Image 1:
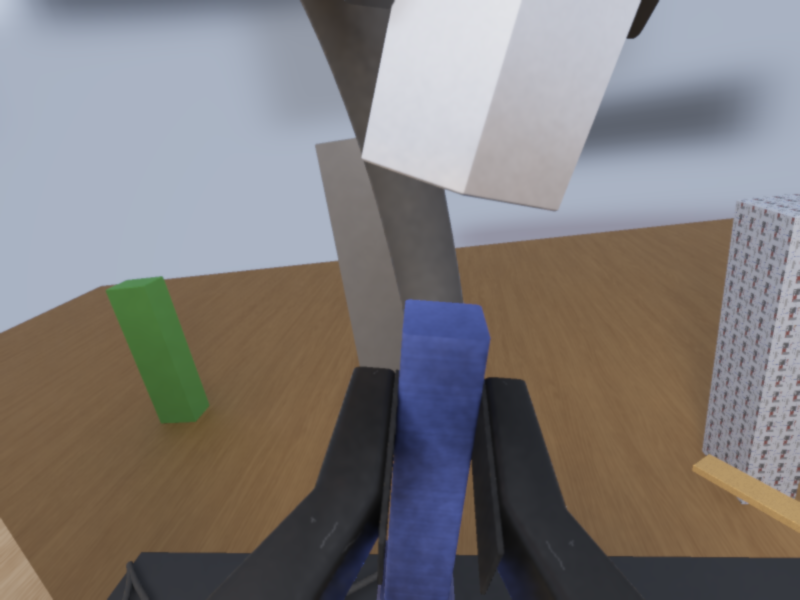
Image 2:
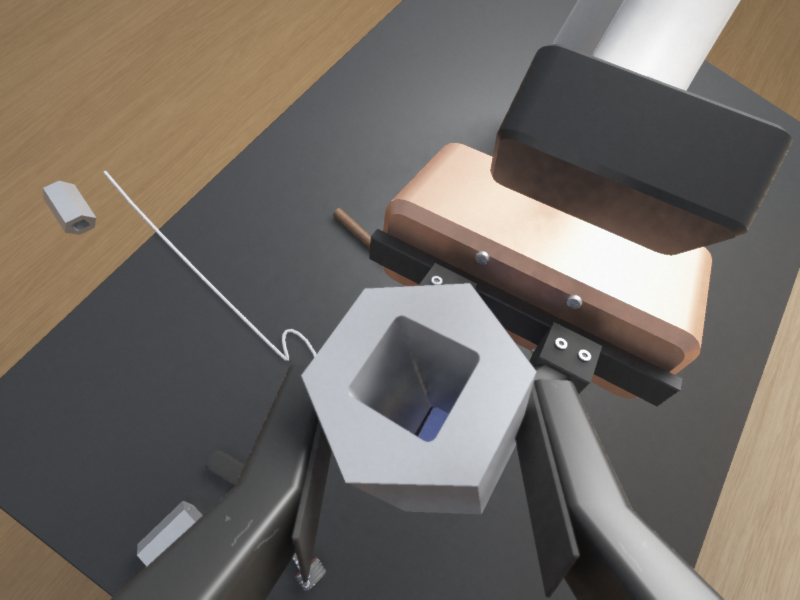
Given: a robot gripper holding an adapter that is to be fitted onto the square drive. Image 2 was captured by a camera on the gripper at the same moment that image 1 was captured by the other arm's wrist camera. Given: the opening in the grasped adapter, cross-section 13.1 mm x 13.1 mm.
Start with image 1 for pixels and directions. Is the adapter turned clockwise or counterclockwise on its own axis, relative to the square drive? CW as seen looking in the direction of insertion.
clockwise
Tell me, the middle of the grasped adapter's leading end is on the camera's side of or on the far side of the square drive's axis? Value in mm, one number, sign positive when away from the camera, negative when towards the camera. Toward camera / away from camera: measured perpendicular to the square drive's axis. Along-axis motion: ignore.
4
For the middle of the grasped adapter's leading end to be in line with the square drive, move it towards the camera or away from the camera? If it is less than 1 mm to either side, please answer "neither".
towards
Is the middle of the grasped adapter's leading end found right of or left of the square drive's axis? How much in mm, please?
0 mm
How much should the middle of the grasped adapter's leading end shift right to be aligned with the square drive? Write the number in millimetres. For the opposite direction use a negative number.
0
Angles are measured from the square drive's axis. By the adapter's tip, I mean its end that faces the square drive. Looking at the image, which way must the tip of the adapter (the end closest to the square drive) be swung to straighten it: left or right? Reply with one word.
right
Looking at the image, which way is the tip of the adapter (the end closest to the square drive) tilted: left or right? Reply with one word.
left
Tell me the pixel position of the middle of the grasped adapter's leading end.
(457, 179)
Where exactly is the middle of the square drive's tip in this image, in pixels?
(444, 318)
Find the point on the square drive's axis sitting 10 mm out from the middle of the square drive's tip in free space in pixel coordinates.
(451, 256)
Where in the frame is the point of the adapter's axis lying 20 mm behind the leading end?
(502, 23)
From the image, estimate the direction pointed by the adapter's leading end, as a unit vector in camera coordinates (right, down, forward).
[-0.24, 0.89, 0.39]
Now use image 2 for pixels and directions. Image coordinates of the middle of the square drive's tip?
(444, 439)
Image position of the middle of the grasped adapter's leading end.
(442, 445)
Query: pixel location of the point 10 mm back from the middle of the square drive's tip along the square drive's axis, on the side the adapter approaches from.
(447, 434)
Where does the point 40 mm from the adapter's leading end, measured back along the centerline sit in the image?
(418, 385)
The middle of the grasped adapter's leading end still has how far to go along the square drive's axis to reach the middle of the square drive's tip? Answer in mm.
21 mm
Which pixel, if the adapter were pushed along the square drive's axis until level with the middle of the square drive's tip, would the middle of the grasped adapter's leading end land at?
(436, 454)
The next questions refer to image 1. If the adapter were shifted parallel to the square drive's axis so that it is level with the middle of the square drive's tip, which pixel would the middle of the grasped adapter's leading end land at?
(443, 306)
